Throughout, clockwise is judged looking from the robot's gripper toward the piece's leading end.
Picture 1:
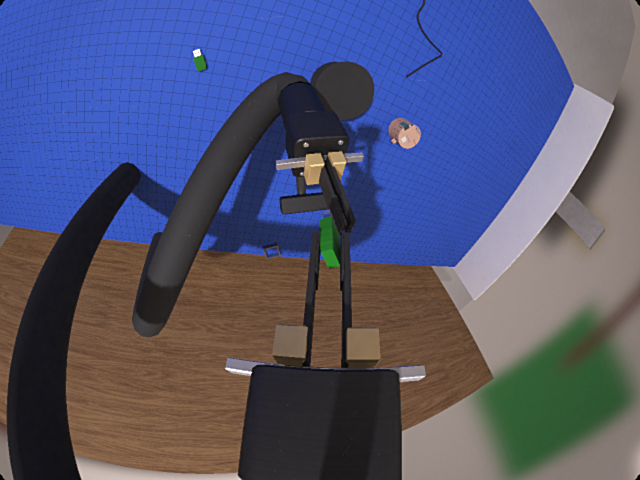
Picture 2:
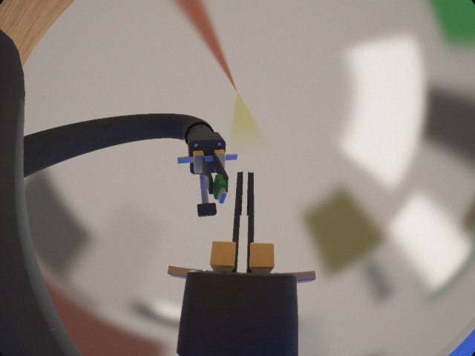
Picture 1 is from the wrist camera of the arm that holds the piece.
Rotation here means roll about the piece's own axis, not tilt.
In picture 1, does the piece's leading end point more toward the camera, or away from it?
Away

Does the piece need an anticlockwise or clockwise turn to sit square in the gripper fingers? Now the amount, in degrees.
Clockwise, 19 degrees
